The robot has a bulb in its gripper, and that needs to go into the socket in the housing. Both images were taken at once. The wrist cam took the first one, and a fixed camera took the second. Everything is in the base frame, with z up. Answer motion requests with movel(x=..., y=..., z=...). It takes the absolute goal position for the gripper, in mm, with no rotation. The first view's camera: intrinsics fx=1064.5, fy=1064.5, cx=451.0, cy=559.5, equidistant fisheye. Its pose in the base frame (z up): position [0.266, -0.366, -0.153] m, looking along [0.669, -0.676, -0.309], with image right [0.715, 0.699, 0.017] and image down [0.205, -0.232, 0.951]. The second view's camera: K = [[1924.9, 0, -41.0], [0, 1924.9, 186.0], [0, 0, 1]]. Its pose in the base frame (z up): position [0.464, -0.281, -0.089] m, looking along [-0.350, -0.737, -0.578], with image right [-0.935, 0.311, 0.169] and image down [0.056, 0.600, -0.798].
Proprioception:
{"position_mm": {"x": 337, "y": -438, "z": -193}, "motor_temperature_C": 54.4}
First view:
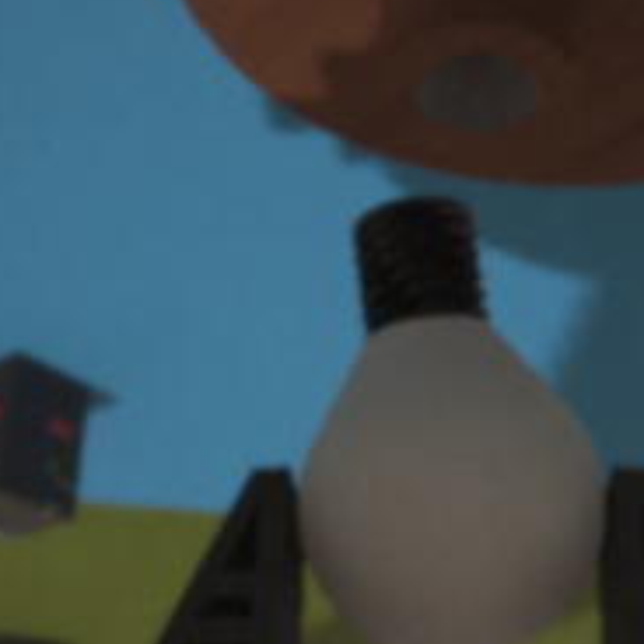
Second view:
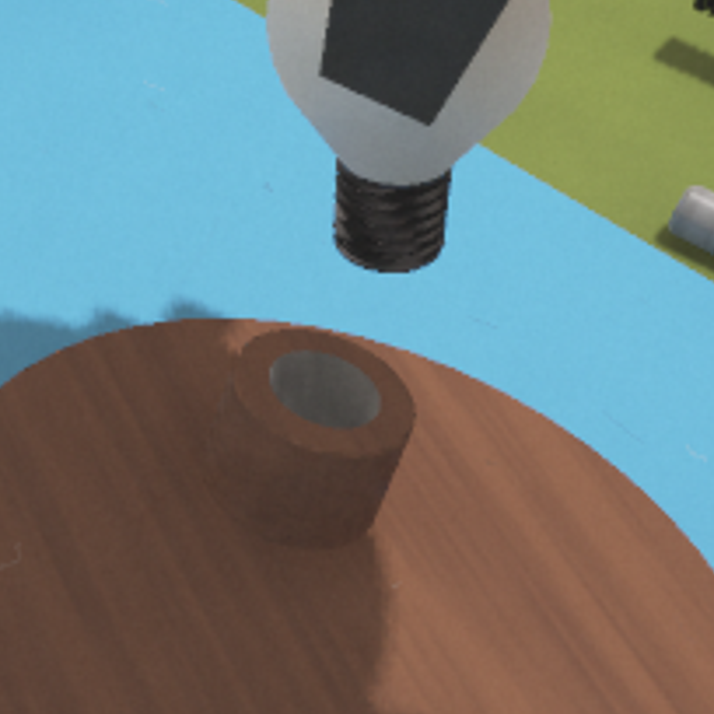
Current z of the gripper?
-193

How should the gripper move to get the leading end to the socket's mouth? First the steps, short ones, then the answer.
Now at {"x": 337, "y": -438, "z": -193}
Move by {"x": 6, "y": 5, "z": -19}
x: 337 + 6 = 343
y: -438 + 5 = -433
z: -193 - 19 = -212
Final answer: movel(x=343, y=-433, z=-212)
